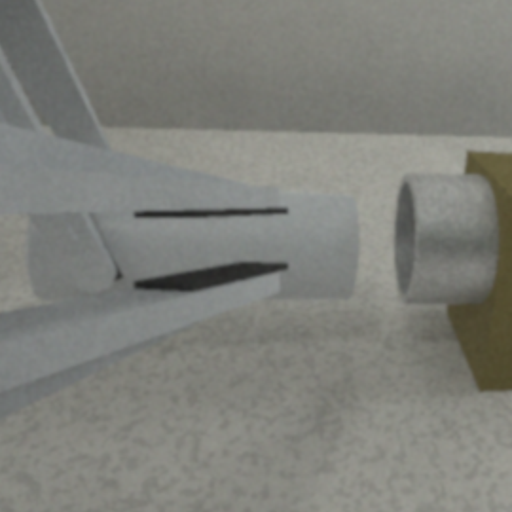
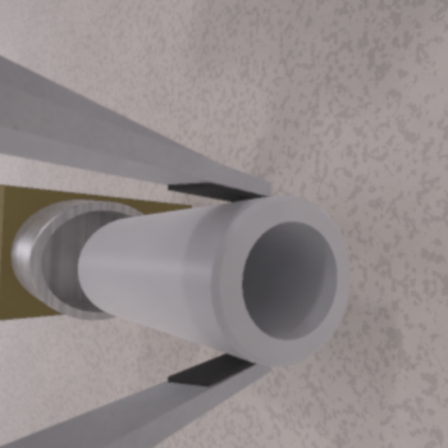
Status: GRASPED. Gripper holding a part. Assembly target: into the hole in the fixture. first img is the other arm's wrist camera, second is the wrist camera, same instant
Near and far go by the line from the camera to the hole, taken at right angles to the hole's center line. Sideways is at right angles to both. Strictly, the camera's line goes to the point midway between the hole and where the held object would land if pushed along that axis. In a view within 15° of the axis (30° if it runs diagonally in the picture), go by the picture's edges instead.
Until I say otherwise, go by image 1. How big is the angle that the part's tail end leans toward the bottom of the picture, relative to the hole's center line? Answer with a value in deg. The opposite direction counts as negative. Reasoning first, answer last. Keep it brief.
Leading end at (348, 246)
50 mm back along its center line: (188, 243)
If it were straight, that would be at (191, 245)
The difference has a component of 2.2 px toward the top of the picture
At about 3.18 px/mm, that's 2.2 / 3.18 = 0.7 mm
Its tail end leans asin(0.7 / 50) = 1° that way, so its leading end points toward the bottom of the picture
Answer: -1
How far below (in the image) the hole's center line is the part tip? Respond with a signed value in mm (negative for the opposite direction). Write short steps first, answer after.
Leading end at (348, 246), hole at (404, 237)
Gap along the axis ≈ 18.9 mm
Pushed straight in, it lands at (403, 247)
Its miss has a component of 9.9 px toward the bottom of the picture
Scale that way ≈ 2.92 px/mm
Offset = 9.9 / 2.92 = 3.4 mm
Answer: 3.4
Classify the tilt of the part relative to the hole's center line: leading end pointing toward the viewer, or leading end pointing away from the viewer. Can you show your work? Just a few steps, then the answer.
If it were straight, the part would be seen about 86° from end-on
It's seen about 79° from end-on
Its tail end leans 86 - 79 = 7° toward the viewer, so its leading end points away from the viewer
Answer: Away
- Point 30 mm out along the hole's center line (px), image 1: (315, 236)
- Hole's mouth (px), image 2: (106, 261)
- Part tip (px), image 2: (138, 267)
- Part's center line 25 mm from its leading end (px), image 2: (167, 269)
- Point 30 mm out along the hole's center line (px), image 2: (140, 272)
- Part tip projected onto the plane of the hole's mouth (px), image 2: (117, 261)
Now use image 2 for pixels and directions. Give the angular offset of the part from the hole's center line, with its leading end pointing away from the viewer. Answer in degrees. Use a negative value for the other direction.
5
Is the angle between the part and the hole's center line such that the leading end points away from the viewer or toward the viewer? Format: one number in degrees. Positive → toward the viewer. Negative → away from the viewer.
-5
